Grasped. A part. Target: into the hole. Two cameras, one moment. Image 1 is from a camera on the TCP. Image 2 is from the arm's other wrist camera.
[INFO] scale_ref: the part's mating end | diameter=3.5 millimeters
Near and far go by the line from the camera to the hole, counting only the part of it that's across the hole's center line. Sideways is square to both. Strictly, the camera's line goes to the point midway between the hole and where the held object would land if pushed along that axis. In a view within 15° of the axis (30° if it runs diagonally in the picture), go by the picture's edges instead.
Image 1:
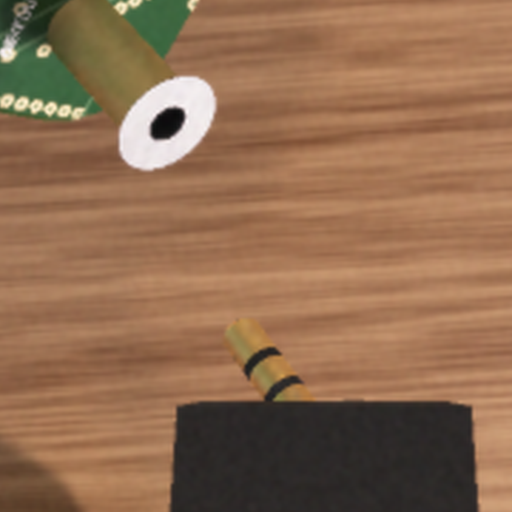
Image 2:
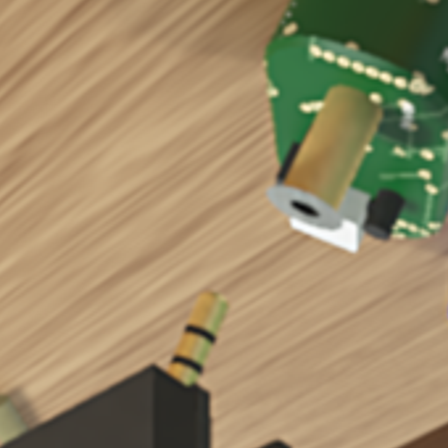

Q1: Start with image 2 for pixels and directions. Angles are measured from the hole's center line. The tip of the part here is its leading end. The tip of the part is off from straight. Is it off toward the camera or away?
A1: away

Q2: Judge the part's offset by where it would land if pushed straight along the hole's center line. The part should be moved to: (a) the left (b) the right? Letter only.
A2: b

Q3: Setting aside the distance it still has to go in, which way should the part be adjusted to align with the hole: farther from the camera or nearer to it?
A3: Farther

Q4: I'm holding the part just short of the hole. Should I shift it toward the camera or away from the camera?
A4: I should shift it away from the camera.

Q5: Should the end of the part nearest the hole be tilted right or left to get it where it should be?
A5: right

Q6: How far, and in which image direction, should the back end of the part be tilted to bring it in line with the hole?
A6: 3.1° to the left
